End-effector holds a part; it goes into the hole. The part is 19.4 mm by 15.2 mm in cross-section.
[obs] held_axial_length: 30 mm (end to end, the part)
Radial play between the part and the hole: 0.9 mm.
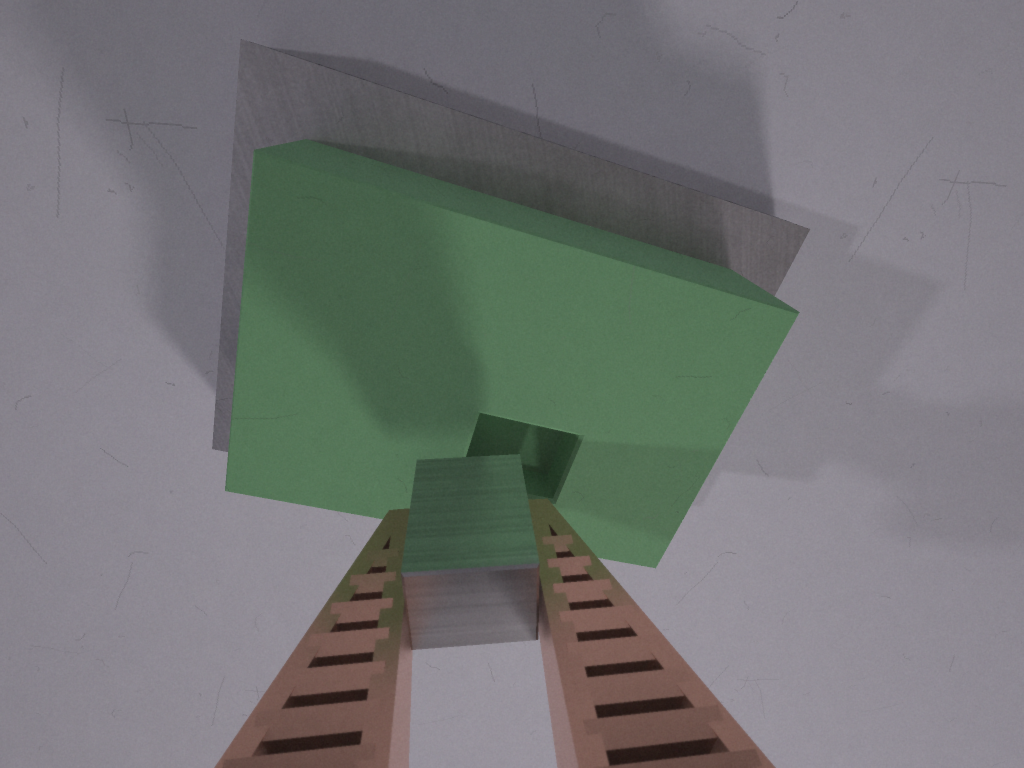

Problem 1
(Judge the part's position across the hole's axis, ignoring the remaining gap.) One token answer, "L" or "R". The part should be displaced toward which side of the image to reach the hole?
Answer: R
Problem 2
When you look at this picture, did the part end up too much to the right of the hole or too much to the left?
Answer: left
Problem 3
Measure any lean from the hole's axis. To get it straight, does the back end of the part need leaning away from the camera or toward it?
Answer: Away from the camera
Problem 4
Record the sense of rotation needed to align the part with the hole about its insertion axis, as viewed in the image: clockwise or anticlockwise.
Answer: clockwise
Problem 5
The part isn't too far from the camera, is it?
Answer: Yes, it is.
